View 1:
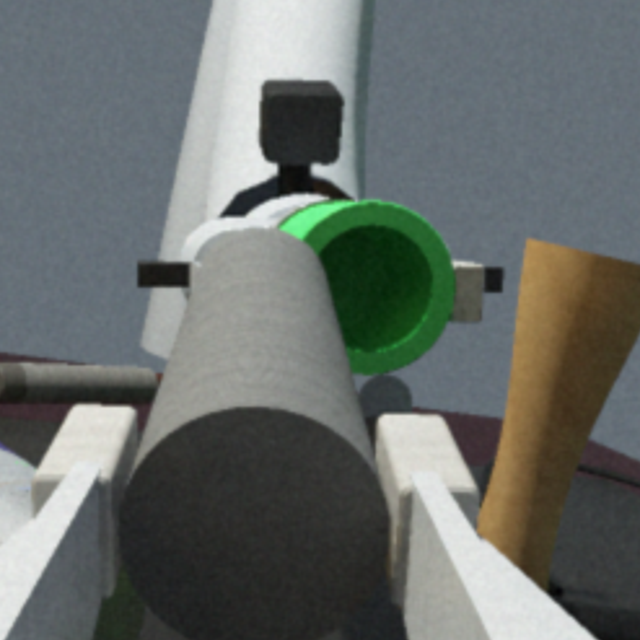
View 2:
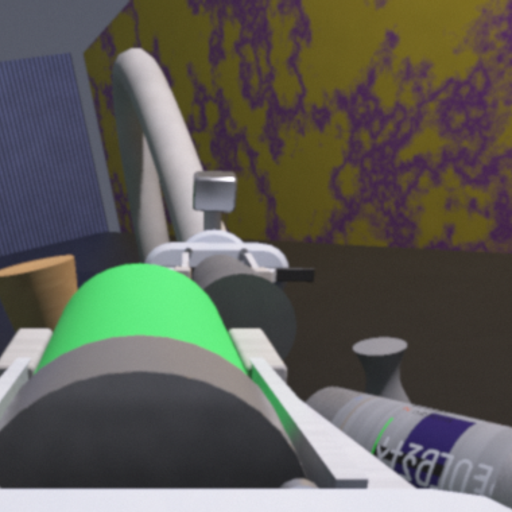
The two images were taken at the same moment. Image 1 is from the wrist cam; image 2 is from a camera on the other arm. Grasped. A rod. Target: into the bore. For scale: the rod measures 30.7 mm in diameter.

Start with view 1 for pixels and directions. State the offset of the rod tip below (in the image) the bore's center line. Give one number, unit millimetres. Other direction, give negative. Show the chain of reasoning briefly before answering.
Leading end at (260, 293), bore at (370, 289)
Gap along the axis ≈ 16.1 mm
Pushed straight in, it lands at (254, 288)
Its miss has a component of 1.2 px toward the top of the picture
Scale that way ≈ 4.08 px/mm
Offset = 1.2 / 4.08 = 0.3 mm
Final answer: -0.3
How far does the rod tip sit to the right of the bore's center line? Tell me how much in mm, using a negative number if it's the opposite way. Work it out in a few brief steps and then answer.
Leading end at (260, 293), bore at (370, 289)
Gap along the axis ≈ 16.1 mm
Pushed straight in, it lands at (254, 288)
Its miss has a component of 116.1 px to the left
Scale that way ≈ 4.03 px/mm
Offset = 116.1 / 4.03 = 28.8 mm
Final answer: -28.8
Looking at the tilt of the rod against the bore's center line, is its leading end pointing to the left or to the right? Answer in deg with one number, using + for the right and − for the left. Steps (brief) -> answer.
Leading end at (260, 293)
50 mm back along its center line: (259, 349)
If it were straight, that would be at (286, 311)
The difference has a component of 26.5 px to the left
At about 5.39 px/mm, that's 26.5 / 5.39 = 4.9 mm
Its back end leans asin(4.9 / 50) = 6° that way, so its leading end points to the right
Final answer: +6
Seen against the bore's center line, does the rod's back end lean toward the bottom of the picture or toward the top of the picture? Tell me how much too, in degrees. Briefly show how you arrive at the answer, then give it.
Leading end at (260, 293)
50 mm back along its center line: (259, 349)
If it were straight, that would be at (286, 311)
The difference has a component of 38.3 px toward the bottom of the picture
At about 5.4 px/mm, that's 38.3 / 5.4 = 7.1 mm
Its back end leans asin(7.1 / 50) = 8° that way, so its leading end points toward the top of the picture
Final answer: down, 8°
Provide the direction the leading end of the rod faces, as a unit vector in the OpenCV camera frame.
[0.02, -0.31, 0.95]
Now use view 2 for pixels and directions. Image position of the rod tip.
(241, 327)
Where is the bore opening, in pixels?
(140, 346)
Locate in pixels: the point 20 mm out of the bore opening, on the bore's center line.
(140, 322)
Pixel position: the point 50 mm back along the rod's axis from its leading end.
(229, 304)
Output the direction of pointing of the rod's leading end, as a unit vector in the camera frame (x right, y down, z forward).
[-0.10, 0.16, -0.98]
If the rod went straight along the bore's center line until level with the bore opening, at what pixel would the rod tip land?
(252, 347)
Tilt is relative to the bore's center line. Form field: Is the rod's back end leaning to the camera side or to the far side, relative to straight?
The back end leans 9° to the far side.
